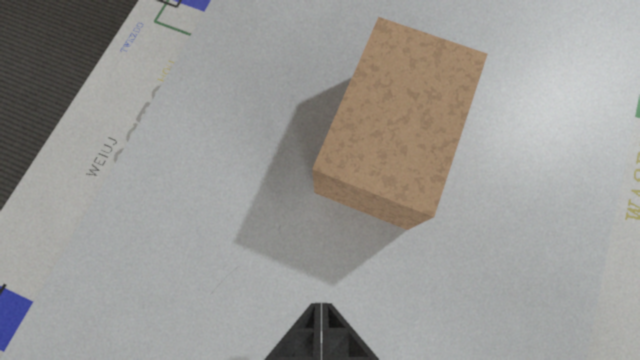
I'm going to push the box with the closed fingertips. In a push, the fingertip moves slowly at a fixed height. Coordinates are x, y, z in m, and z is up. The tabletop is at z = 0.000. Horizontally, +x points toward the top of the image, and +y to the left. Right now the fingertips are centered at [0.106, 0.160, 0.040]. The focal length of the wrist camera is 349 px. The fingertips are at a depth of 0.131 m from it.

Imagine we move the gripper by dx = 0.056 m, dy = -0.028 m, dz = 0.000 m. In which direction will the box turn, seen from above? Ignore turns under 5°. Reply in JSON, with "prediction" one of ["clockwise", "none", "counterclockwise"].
{"prediction": "none"}

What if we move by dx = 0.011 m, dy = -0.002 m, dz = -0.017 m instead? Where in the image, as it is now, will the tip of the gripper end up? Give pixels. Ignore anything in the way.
[326, 281]
